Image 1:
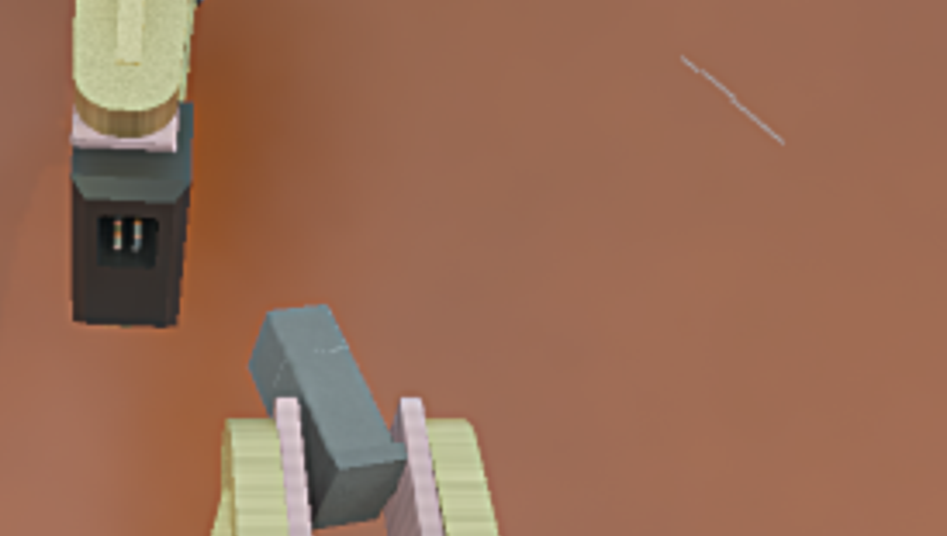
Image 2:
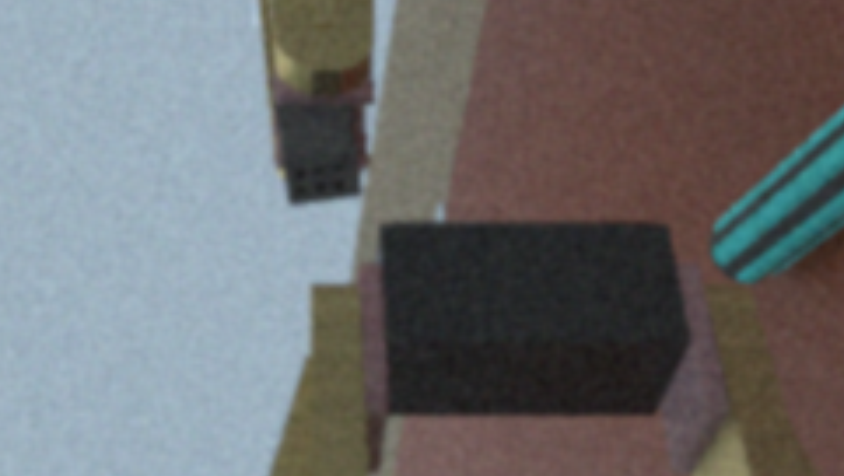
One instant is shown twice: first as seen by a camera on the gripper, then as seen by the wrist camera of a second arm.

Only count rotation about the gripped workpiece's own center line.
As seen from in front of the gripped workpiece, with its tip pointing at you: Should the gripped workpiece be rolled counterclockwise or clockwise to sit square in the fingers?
Clockwise

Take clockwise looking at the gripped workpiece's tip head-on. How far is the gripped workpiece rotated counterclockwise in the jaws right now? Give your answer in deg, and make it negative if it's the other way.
8

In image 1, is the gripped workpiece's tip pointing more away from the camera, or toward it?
Away
